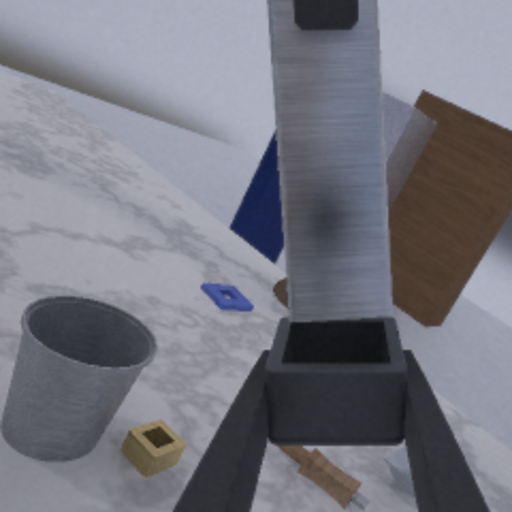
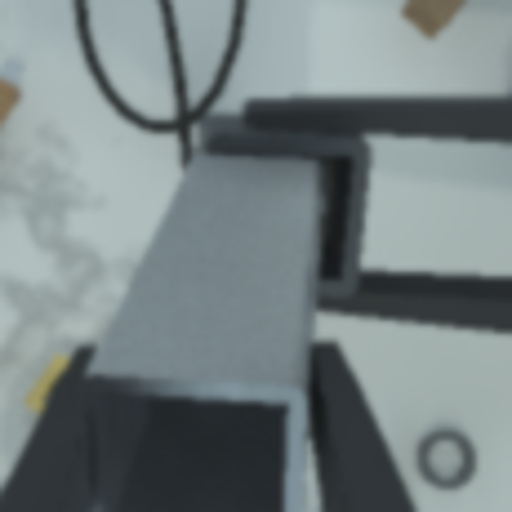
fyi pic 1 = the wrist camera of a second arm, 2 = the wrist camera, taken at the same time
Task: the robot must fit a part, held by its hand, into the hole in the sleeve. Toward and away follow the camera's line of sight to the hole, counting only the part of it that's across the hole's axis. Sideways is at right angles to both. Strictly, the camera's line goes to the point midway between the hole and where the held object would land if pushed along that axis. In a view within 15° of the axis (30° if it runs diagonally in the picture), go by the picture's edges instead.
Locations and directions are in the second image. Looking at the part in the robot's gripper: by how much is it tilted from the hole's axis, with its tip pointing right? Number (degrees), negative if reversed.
11

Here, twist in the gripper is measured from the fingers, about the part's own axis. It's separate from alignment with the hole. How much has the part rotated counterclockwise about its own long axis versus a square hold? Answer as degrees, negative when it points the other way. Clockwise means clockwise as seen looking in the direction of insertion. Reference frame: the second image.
-2

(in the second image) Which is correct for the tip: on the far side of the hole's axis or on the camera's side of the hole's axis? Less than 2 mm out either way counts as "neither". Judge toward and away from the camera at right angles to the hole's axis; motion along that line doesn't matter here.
Camera's side

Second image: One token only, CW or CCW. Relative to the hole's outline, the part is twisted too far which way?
CCW

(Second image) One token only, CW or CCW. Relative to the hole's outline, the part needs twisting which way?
CW
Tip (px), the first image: (339, 310)
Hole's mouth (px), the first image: (336, 340)
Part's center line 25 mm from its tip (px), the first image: (335, 230)
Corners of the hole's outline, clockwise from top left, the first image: (291, 320), (383, 320), (391, 363), (281, 363)
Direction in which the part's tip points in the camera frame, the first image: [0.06, 0.99, 0.12]
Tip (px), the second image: (254, 220)
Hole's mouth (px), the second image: (284, 217)
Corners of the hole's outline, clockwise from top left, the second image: (223, 150), (354, 157), (341, 281), (214, 277)
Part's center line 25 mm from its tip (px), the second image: (245, 260)
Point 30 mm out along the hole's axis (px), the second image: (305, 258)
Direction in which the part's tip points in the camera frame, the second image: [0.09, -0.28, 0.95]
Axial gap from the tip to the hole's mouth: 6.7 mm
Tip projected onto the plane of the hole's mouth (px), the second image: (251, 212)
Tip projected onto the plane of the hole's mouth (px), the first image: (339, 329)

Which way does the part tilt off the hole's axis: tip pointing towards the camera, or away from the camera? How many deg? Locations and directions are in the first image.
11 deg towards

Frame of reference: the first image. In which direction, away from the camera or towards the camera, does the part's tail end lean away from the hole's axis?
Away

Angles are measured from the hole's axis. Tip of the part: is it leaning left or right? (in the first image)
Right.

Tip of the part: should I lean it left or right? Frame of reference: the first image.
Left.
